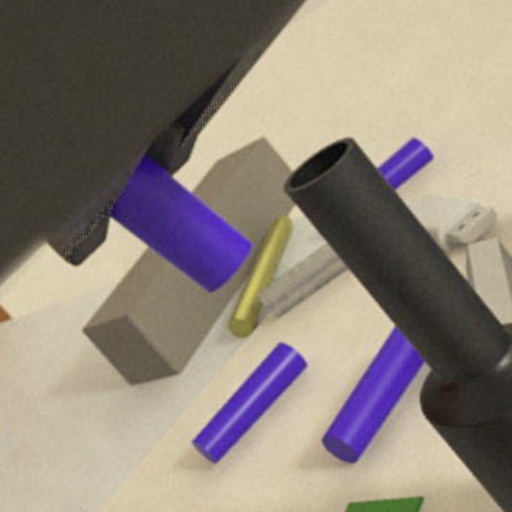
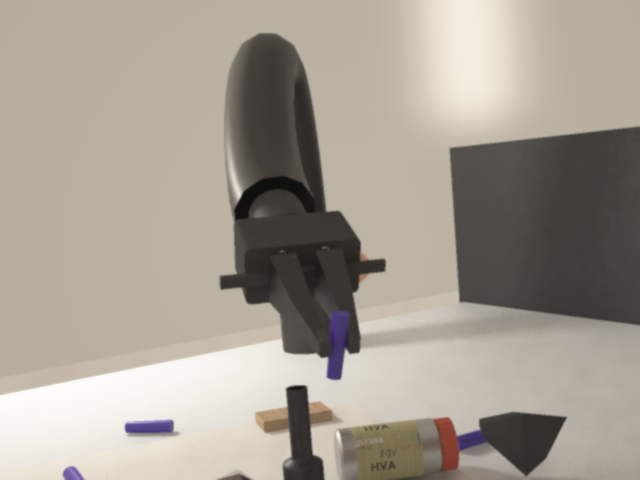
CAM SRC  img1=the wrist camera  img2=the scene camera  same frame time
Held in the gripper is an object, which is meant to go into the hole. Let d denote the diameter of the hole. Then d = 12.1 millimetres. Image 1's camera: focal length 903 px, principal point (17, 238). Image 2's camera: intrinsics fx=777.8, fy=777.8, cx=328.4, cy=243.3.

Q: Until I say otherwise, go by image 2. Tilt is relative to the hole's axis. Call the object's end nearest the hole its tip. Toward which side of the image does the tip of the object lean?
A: Left
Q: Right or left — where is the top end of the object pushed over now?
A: It is pushed over to the right.
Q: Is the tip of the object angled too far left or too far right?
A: Too far left
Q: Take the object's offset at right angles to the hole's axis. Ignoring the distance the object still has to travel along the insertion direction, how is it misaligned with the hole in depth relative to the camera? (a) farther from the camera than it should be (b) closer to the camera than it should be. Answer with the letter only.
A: a
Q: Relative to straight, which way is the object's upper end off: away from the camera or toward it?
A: Its upper end is off toward the camera.
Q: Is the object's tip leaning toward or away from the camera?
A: It's leaning away from the camera.
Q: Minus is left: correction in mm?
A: -26 mm
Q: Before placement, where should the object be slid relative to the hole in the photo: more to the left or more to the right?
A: It should be slid more to the left.
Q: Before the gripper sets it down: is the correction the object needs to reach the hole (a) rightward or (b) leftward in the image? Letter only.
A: b
